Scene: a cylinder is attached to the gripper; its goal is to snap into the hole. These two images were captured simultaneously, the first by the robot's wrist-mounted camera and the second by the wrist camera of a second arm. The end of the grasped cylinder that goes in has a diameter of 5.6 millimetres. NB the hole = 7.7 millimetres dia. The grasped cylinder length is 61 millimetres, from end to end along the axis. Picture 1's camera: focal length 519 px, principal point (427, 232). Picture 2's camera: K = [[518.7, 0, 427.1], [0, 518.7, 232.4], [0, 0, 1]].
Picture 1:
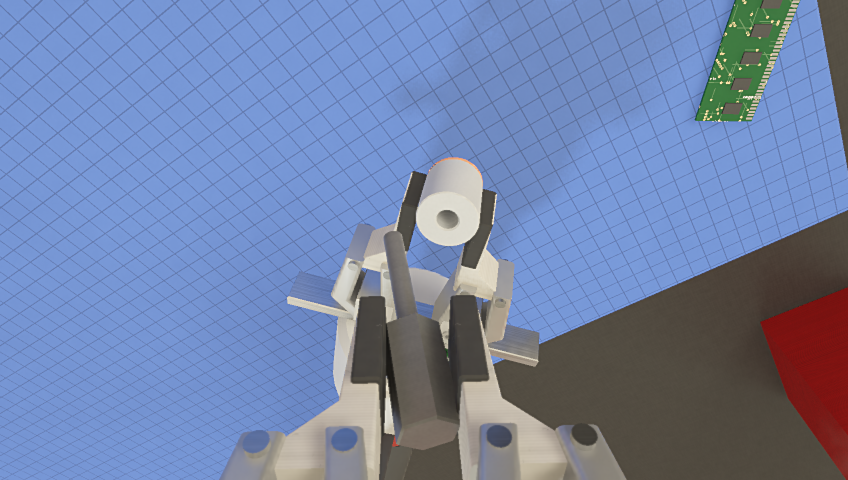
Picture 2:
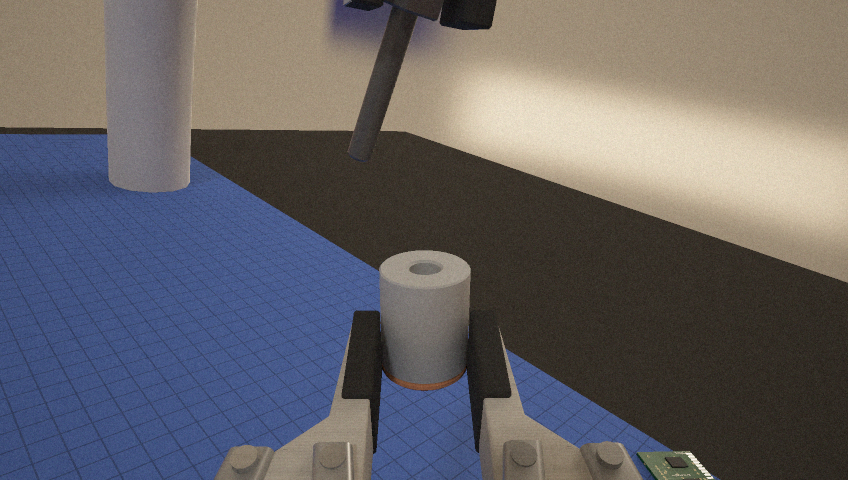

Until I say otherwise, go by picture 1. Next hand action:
Swing the cylinder's tail end 20 deg left and 7 deg towards the camera, pivoting on its tip. Shift the cylinder 15.5 mm right and 5.8 mm away from the camera. Then guide it straight in.
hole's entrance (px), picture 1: (447, 220)
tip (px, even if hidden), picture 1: (392, 235)
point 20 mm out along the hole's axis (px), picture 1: (440, 254)
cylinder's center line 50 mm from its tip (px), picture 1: (420, 388)
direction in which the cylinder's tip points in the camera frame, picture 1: [-0.18, -0.69, 0.70]
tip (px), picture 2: (358, 157)
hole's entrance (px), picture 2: (424, 267)
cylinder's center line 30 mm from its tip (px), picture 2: (400, 27)
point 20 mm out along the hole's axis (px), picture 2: (425, 186)
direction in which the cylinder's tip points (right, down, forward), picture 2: [-0.34, 0.84, 0.43]
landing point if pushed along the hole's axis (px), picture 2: (362, 257)
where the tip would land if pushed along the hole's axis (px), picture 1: (406, 194)
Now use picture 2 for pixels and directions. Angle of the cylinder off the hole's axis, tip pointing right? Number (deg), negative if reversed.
-19
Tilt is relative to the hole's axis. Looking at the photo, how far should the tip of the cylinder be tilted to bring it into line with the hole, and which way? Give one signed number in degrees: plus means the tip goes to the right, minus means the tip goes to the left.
19°
